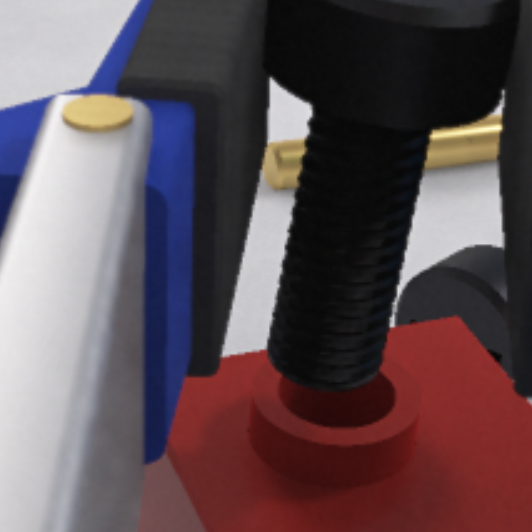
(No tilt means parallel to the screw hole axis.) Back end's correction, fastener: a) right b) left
b
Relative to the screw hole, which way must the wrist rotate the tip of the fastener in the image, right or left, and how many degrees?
Right, 4.4 degrees
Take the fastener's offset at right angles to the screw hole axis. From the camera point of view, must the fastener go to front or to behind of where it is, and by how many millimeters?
To behind, 4.2 mm
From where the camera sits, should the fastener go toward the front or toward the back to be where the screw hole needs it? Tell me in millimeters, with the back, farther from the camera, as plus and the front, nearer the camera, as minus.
+4.2 mm
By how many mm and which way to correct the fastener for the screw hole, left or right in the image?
1.8 mm right
